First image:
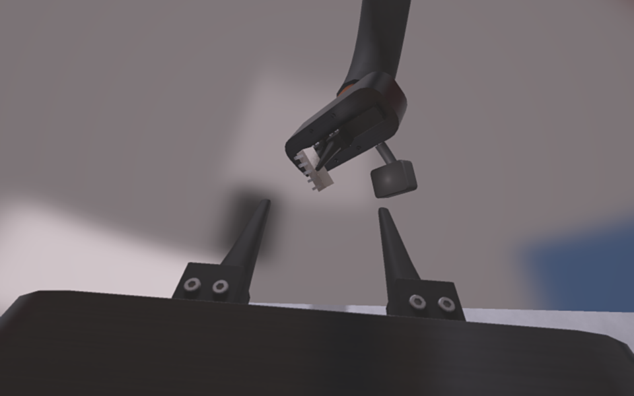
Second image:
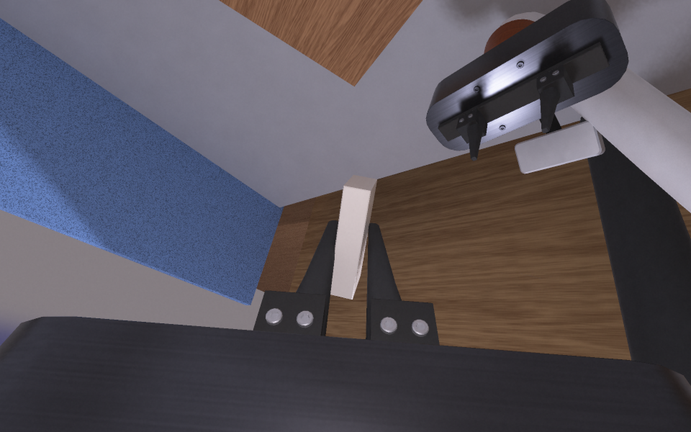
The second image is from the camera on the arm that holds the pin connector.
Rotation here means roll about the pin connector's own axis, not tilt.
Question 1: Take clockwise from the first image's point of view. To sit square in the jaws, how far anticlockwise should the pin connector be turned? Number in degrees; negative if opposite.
-5

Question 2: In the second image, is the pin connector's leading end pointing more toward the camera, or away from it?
Away

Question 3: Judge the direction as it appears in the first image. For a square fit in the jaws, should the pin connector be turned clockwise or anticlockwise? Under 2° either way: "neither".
Clockwise

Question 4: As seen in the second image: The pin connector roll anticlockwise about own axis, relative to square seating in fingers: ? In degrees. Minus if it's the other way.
-5

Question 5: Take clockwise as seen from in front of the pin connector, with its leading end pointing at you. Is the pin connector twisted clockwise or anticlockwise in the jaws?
Anticlockwise
